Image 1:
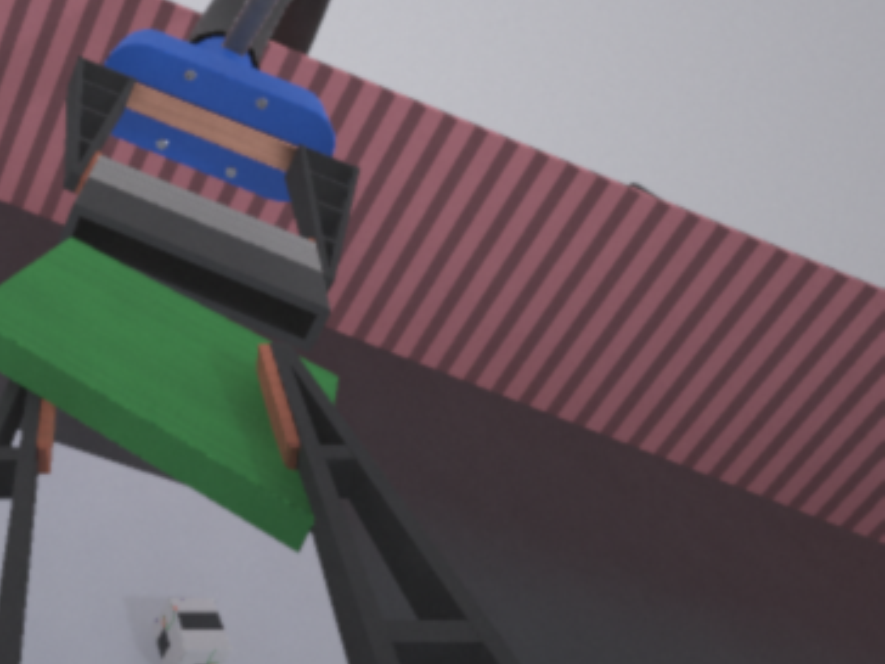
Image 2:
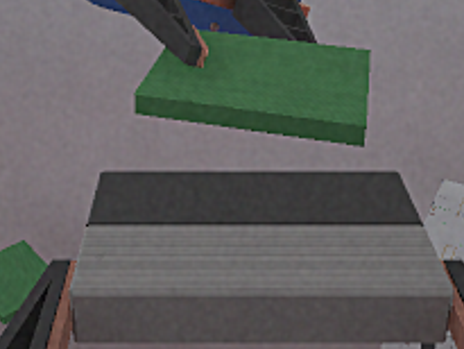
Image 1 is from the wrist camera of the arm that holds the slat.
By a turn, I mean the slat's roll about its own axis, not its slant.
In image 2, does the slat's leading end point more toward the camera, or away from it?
Toward

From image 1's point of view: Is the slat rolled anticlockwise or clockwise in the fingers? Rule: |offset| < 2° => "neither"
Clockwise

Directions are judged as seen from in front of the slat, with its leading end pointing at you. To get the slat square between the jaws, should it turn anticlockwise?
No
